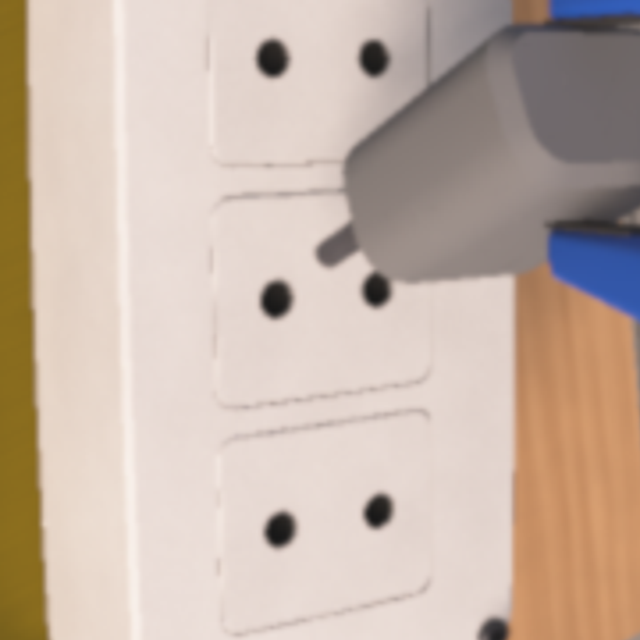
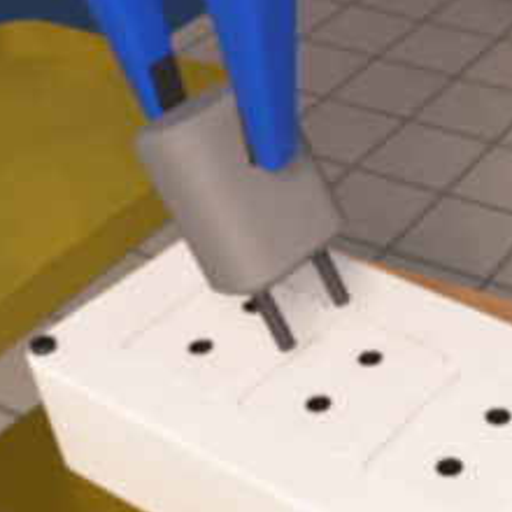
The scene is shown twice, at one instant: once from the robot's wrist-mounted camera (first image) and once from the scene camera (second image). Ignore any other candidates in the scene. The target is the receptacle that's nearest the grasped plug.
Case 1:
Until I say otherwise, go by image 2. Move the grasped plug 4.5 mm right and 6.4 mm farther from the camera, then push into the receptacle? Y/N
No. That move goes the wrong way. Swing the grasped plug's rear end 17° right and 17° closer to the camera, pivoting on its tip. Move the grasped plug 4.5 mm right and 6.4 mm closer to the camera. Then guide it straight in.
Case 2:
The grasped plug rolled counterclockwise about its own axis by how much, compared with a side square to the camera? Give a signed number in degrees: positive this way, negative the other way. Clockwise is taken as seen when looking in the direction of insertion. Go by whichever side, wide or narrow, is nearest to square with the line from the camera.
34
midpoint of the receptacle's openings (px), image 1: (328, 294)
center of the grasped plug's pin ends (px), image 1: (379, 252)
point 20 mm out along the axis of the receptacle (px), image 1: (401, 308)
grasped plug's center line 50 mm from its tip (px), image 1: (576, 120)
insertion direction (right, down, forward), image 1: [-0.51, 0.00, 0.86]
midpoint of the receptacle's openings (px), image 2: (344, 380)
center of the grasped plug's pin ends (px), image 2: (317, 325)
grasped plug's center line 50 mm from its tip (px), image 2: (216, 132)
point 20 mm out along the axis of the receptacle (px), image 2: (335, 315)
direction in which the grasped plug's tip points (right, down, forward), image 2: [0.35, 0.83, 0.44]
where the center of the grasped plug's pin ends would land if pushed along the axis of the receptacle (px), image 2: (323, 365)
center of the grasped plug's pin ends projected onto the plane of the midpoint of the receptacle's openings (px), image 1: (334, 245)
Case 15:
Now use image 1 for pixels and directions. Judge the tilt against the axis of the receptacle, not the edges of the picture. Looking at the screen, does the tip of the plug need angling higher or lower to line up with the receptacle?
Higher
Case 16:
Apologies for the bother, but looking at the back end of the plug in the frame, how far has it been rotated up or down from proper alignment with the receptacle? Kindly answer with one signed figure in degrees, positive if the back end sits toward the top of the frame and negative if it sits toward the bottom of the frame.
+23°
